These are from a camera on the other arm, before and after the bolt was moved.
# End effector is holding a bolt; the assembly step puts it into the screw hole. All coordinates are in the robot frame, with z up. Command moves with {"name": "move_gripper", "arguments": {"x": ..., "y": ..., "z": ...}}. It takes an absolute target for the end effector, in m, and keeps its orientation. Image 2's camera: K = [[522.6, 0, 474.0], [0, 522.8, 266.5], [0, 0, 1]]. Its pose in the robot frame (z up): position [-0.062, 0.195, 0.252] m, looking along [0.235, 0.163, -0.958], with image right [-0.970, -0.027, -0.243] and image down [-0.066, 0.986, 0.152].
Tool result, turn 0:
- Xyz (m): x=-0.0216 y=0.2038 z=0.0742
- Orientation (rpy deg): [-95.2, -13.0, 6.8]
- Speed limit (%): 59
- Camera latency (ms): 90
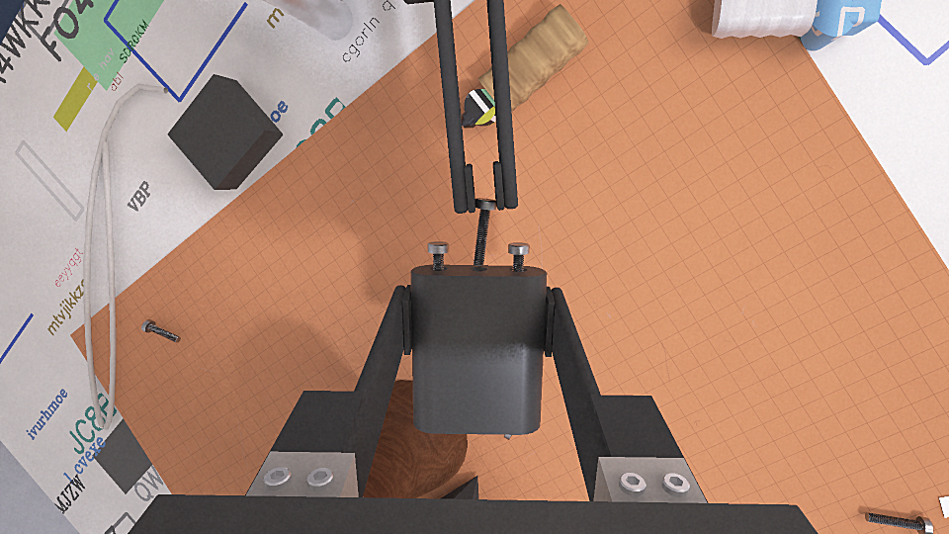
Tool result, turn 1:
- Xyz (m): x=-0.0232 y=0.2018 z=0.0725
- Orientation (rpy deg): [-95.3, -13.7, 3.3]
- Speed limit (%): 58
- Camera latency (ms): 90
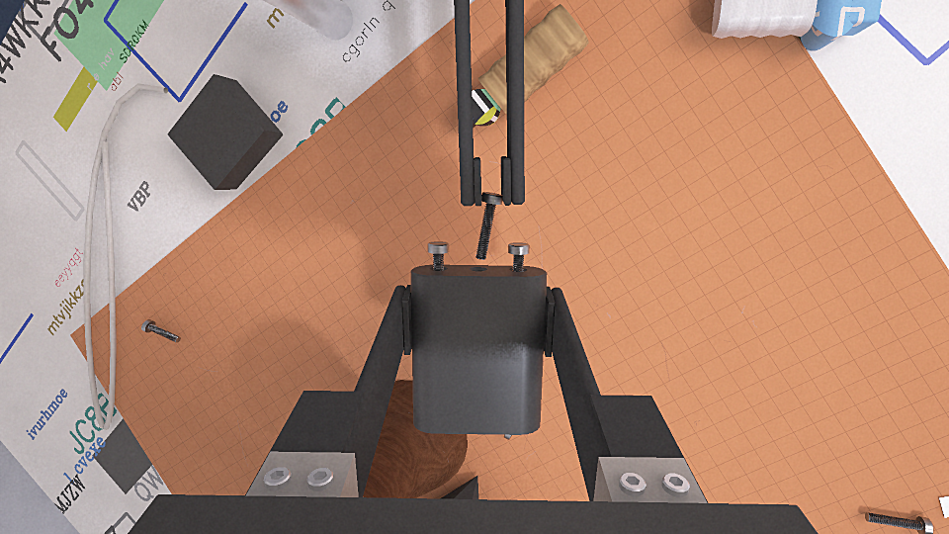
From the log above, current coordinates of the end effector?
x=-0.0232 y=0.2018 z=0.0725
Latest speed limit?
58%
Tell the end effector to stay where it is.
{"name": "move_gripper", "arguments": {"x": -0.0232, "y": 0.2018, "z": 0.0725}}
